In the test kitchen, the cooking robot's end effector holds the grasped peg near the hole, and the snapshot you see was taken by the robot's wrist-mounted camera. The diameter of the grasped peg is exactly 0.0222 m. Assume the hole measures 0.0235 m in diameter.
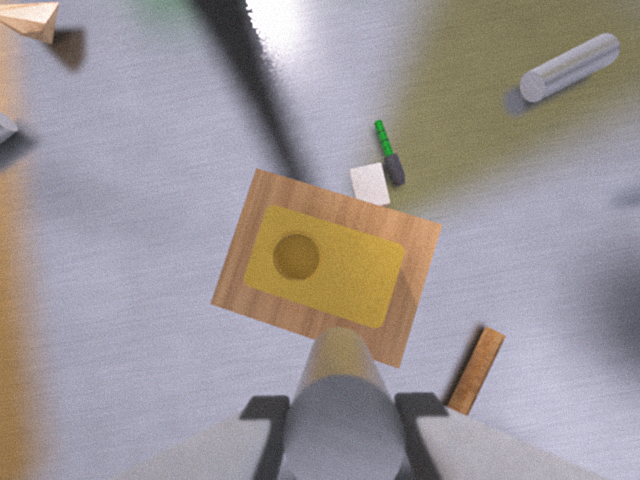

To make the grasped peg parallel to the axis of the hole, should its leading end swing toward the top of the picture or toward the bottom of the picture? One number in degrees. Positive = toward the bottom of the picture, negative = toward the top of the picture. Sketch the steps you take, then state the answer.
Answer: Leading end at (339, 357)
50 mm back along its center line: (342, 417)
If it were straight, that would be at (342, 432)
The difference has a component of 15.1 px toward the top of the picture
At about 4.95 px/mm, that's 15.1 / 4.95 = 3.1 mm
Its back end leans asin(3.1 / 50) = 4° that way, so its leading end points toward the bottom of the picture
=> -4
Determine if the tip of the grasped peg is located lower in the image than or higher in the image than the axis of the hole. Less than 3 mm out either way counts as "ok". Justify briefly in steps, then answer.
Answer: Leading end at (339, 357), hole at (295, 257)
Gap along the axis ≈ 31.5 mm
Pushed straight in, it lands at (338, 336)
Its miss has a component of 79.2 px toward the bottom of the picture
Scale that way ≈ 2.08 px/mm
Offset = 79.2 / 2.08 = 38.1 mm
=> Lower
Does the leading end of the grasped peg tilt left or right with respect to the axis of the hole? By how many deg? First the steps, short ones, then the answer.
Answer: Leading end at (339, 357)
50 mm back along its center line: (342, 417)
If it were straight, that would be at (342, 432)
The difference has a component of 0.4 px left
At about 4.76 px/mm, that's 0.4 / 4.76 = 0.1 mm
Its back end leans asin(0.1 / 50) = 0° that way
=> 0 deg
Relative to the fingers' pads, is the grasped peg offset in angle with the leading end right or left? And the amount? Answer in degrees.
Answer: 0 deg
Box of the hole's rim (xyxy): [272, 233, 319, 281]
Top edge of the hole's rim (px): (295, 233)
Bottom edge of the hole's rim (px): (295, 281)
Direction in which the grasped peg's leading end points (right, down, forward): [0.05, 0.13, 0.99]
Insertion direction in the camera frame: [0.05, 0.07, 1.00]
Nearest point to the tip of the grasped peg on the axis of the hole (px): (284, 255)
